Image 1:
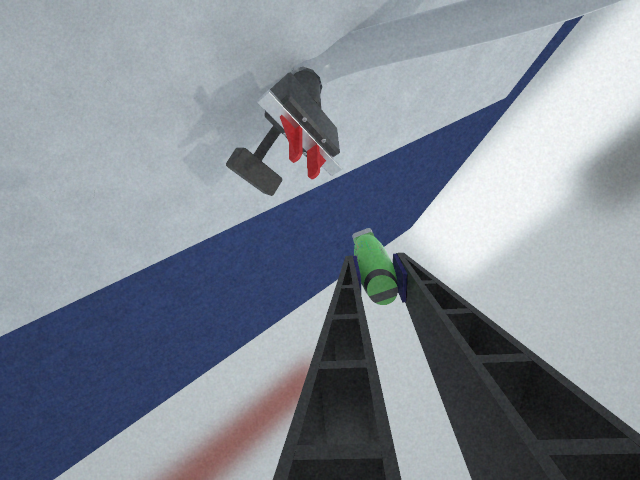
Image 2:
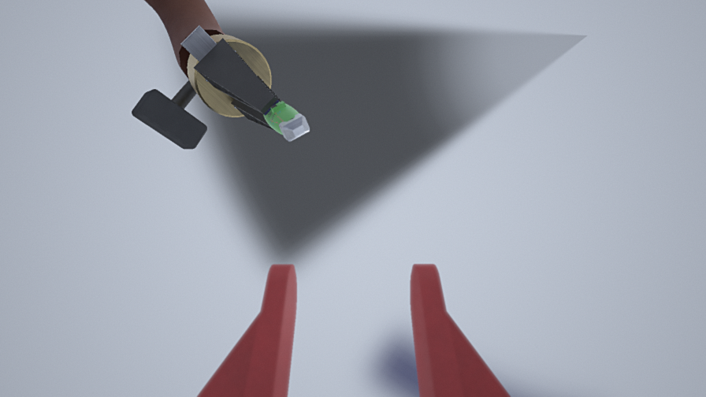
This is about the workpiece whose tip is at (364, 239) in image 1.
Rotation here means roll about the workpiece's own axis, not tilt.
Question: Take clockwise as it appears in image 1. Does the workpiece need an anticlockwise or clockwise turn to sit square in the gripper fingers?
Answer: clockwise
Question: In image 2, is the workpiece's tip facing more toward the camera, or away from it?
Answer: toward
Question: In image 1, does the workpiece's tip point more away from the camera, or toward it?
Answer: away
